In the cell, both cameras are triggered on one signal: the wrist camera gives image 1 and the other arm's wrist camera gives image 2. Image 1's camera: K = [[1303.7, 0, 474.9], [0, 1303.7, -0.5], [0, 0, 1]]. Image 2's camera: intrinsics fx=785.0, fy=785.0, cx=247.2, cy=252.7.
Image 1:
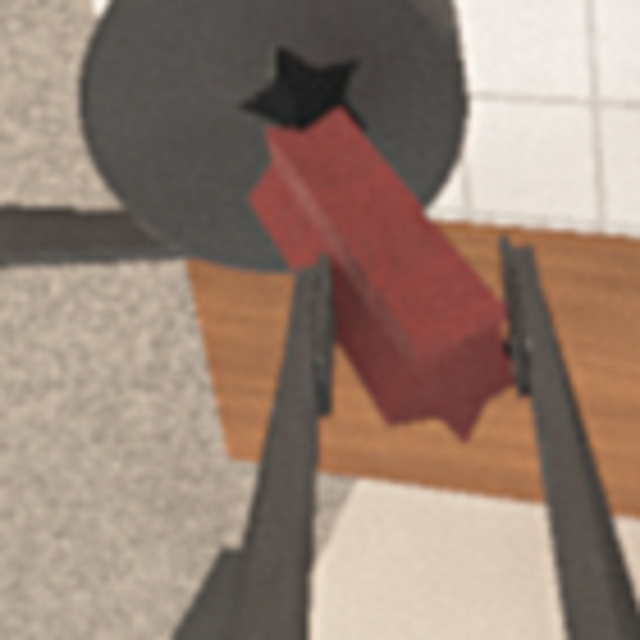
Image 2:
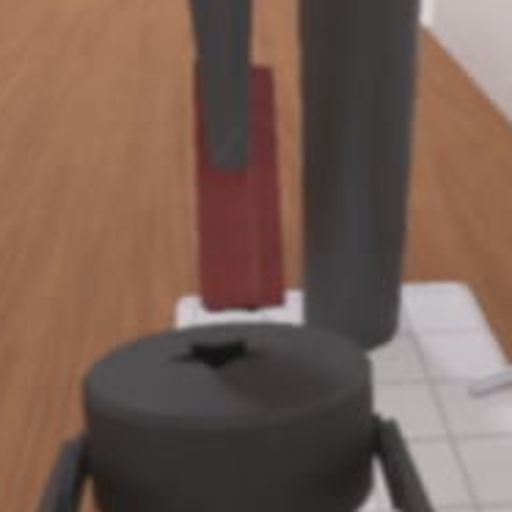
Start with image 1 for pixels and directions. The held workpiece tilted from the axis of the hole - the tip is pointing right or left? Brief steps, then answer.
Tip at (307, 164)
50 mm back along its center line: (432, 338)
If it were straight, that would be at (286, 365)
The difference has a component of 142.9 px right
At about 7.76 px/mm, that's 142.9 / 7.76 = 18.4 mm
Its rear end leans asin(18.4 / 50) = 22° that way, so its tip points left
Answer: left

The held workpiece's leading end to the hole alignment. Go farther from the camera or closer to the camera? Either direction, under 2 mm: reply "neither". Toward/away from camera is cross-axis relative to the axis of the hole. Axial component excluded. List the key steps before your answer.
Image 1: tip at (307, 164), hole at (306, 103)
Image 2: tip at (240, 309), hole at (217, 352)
Let g be the gap along the axis, d the offset away from image 1's camera, and s the offset to the right in image 1
s ≈ 1.2 mm
In image 1 it looks 9.8 mm out along the axis: 0.47 g + 0.88 d - 0.01 s = 9.8
In image 2 it looks 9.6 mm out along the axis: 0.95 g - 0.08 d + 0.31 s = 9.6
Solving: g = 10.2 mm, d = 5.7 mm
Answer: closer

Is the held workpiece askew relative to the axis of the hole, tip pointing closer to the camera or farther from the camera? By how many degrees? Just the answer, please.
farther, 4 deg

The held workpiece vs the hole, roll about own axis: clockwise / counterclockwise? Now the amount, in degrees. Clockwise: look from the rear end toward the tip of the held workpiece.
counterclockwise, 16 deg
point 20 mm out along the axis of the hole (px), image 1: (299, 164)
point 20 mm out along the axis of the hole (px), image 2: (212, 270)
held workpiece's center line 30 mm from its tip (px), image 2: (234, 184)
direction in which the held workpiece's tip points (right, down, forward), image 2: [0.04, 0.98, -0.18]
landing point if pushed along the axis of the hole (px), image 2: (242, 351)
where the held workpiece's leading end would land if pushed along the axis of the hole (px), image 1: (310, 133)

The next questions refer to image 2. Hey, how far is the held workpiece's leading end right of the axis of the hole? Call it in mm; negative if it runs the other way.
+5.8

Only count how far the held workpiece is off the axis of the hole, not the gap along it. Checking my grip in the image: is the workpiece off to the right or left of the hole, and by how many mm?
Right, 5.8 mm

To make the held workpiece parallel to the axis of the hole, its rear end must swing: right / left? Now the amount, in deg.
left, 2 deg
